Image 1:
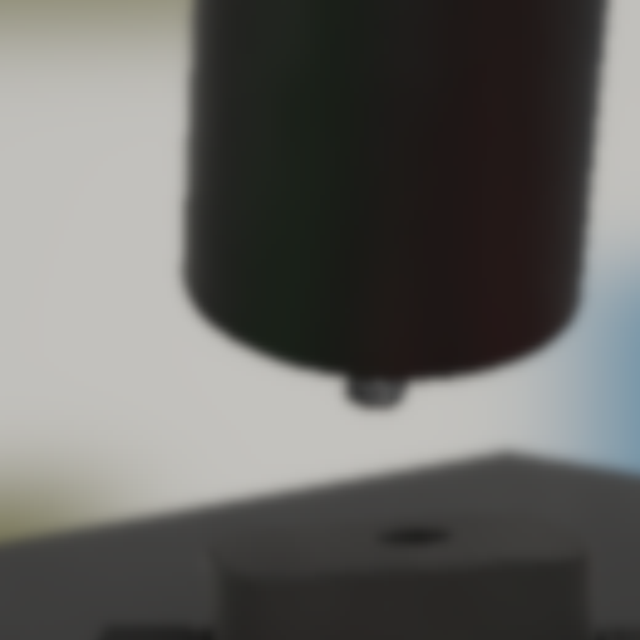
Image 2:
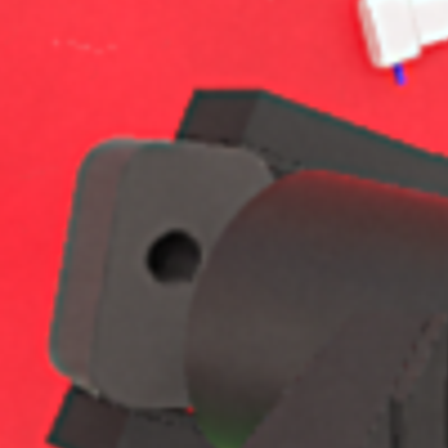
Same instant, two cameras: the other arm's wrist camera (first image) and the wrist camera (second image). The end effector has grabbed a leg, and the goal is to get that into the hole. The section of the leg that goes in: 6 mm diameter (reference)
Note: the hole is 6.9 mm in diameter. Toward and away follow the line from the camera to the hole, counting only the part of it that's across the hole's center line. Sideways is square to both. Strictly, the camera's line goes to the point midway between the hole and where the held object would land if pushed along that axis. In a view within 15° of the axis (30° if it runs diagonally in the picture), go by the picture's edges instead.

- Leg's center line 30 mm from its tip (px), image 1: [395, 81]
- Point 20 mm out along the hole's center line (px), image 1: [408, 317]
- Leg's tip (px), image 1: [374, 393]
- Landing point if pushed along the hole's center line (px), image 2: [178, 287]
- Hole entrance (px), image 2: [175, 258]
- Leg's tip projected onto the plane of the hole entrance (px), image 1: [377, 540]
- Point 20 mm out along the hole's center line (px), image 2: [231, 272]
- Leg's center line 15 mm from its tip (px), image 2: [313, 320]

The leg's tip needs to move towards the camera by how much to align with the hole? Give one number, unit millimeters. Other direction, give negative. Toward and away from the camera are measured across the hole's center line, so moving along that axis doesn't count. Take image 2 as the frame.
1.7

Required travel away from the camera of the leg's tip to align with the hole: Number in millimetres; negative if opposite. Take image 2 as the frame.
-1.7
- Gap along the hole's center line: 13.4 mm

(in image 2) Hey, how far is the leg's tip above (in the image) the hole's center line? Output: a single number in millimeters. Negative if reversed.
-3.3

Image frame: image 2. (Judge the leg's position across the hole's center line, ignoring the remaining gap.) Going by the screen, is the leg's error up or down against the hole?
The error is down on the screen.

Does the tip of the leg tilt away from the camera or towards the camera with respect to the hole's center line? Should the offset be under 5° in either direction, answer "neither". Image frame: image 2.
Towards

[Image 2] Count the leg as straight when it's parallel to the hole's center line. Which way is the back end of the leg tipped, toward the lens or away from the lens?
Away from the lens
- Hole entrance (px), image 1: [412, 535]
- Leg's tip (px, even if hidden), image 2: [215, 298]
